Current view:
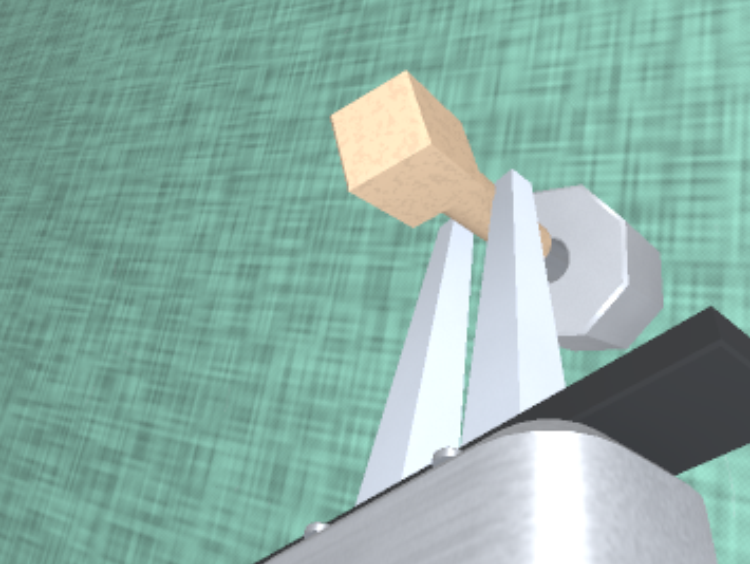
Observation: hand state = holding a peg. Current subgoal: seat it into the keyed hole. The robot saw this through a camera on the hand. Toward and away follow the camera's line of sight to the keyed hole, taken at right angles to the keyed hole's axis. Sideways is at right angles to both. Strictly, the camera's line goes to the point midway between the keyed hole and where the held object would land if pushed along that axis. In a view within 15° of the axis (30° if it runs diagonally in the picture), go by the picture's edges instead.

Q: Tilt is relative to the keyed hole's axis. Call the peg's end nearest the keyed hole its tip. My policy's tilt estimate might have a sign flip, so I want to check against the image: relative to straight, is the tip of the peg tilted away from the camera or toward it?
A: The tip is tilted away from the camera.
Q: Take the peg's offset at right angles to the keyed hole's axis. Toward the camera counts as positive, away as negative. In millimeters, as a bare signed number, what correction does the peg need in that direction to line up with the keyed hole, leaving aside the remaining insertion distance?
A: 3
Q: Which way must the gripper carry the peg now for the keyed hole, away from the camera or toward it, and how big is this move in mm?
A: Toward the camera, 3 mm.
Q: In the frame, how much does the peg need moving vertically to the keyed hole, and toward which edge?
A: 2 mm, toward the bottom edge
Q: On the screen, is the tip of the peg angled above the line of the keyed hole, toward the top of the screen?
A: No
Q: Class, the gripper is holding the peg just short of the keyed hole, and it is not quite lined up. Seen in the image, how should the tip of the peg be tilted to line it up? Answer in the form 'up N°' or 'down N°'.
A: up 3°
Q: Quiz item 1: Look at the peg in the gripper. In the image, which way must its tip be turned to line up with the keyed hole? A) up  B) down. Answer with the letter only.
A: A
